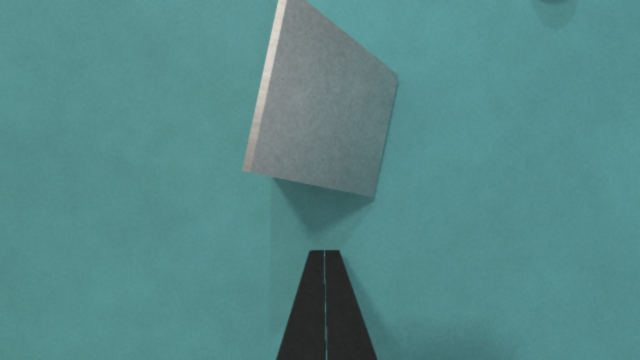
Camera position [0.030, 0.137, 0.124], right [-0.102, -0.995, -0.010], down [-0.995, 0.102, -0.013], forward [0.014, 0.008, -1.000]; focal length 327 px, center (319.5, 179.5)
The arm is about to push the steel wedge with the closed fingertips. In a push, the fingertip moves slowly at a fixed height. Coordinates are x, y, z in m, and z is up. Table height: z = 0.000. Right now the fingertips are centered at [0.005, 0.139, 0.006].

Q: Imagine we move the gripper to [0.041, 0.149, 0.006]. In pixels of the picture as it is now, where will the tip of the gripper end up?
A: [286, 158]

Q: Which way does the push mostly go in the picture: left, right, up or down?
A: up

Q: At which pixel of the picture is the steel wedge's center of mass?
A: [318, 114]

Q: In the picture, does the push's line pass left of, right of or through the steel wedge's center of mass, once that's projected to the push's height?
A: Left of it

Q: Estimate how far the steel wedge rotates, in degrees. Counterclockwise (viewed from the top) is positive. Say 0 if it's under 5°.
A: -12
